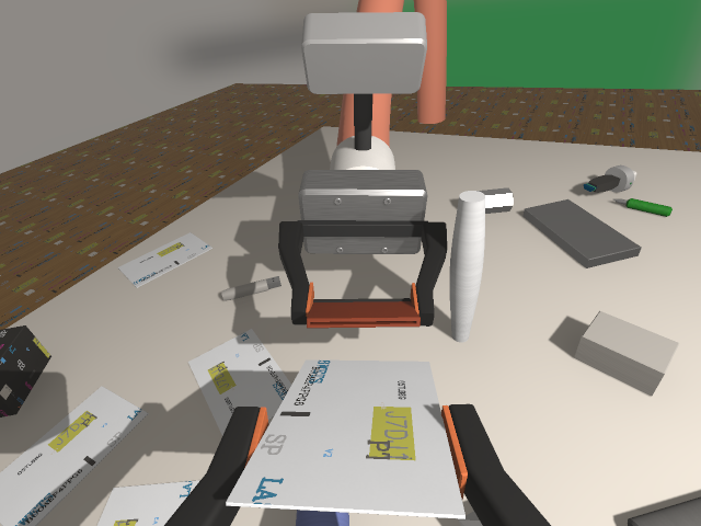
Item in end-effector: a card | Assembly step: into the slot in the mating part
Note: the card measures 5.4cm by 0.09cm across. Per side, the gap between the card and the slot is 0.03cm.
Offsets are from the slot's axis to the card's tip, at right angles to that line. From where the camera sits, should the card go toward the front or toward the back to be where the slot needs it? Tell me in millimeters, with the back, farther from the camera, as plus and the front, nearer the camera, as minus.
-8.5 mm

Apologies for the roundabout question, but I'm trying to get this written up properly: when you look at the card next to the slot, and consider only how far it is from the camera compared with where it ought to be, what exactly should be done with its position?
Move it closer to the camera

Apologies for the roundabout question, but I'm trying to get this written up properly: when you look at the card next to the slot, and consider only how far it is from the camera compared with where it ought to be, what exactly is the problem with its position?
It's too far from the camera

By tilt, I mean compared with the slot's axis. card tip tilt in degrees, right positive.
6

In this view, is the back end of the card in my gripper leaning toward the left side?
Yes

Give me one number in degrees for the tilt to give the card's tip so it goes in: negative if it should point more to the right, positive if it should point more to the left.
+6°
